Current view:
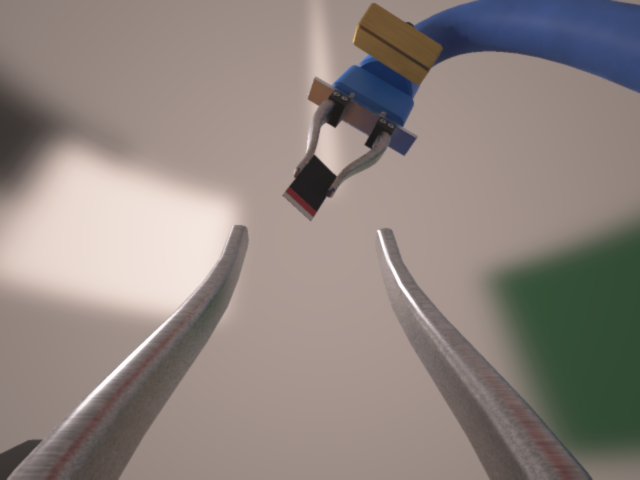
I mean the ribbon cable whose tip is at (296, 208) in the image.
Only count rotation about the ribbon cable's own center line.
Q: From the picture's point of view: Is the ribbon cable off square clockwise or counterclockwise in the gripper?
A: Clockwise

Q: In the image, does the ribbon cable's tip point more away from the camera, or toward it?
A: Toward
